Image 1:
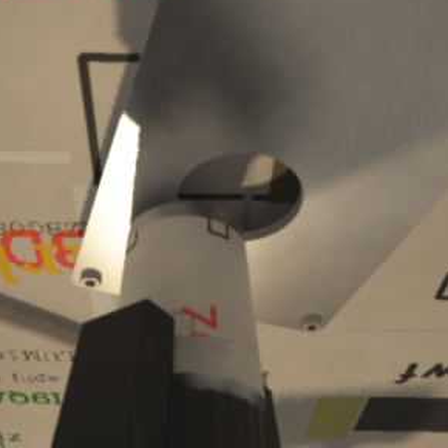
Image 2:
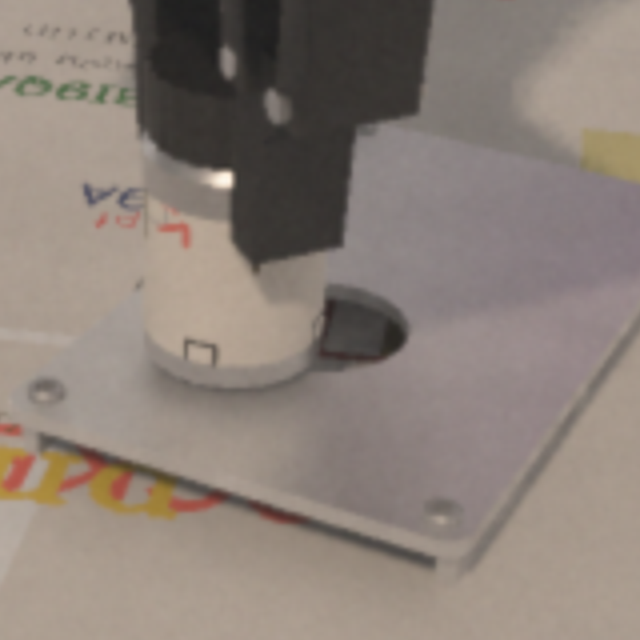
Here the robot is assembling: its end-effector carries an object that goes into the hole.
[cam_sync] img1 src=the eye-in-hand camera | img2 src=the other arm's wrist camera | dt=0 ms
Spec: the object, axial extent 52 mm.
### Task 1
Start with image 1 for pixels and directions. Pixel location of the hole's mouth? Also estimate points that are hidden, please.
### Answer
(239, 200)
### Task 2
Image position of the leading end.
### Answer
(185, 234)
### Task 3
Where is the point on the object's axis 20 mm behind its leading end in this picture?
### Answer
(185, 310)
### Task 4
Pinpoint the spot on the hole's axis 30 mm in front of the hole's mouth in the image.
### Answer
(254, 321)
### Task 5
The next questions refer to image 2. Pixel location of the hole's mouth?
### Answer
(319, 325)
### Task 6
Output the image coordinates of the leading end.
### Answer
(232, 347)
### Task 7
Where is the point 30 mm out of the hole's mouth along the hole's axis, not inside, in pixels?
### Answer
(327, 167)
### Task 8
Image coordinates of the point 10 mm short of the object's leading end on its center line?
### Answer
(233, 297)
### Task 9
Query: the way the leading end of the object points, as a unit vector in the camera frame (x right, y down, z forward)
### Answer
[-0.05, 0.83, 0.56]
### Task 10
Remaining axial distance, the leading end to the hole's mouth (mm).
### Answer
0.7 mm
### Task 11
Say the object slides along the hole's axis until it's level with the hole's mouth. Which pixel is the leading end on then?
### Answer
(232, 351)
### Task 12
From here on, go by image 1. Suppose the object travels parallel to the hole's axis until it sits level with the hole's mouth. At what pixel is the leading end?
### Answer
(185, 231)
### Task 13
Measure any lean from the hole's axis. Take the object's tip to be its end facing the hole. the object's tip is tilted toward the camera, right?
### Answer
yes
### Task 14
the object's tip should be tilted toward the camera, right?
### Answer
no
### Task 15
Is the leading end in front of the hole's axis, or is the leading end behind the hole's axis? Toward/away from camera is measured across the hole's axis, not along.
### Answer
Behind
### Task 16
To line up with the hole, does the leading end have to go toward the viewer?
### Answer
Yes
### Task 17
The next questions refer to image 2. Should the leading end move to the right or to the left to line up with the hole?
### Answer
Right
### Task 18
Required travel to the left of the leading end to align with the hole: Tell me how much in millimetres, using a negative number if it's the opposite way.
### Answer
-14.8
